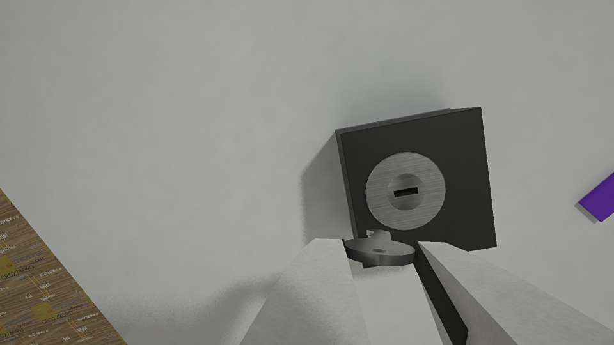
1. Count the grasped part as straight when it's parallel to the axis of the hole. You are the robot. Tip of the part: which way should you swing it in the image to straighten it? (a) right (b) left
b
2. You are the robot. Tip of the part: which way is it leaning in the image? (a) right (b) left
a
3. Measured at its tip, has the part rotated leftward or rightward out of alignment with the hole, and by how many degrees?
Rightward, 9°
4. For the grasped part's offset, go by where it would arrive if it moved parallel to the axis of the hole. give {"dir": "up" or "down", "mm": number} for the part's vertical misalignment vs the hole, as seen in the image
{"dir": "down", "mm": 14.1}
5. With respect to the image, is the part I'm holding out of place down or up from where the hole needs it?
down
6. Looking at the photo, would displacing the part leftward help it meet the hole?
No
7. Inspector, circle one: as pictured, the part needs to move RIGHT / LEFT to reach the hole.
Right
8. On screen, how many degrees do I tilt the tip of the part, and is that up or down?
8°, up
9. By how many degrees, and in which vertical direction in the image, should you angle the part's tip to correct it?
8° up
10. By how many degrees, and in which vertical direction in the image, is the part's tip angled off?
8° down
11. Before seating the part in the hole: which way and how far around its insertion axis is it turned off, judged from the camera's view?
clockwise 13°
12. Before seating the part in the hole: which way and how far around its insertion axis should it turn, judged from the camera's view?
counterclockwise 13°
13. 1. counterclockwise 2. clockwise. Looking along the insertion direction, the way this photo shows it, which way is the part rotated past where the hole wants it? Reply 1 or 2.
2
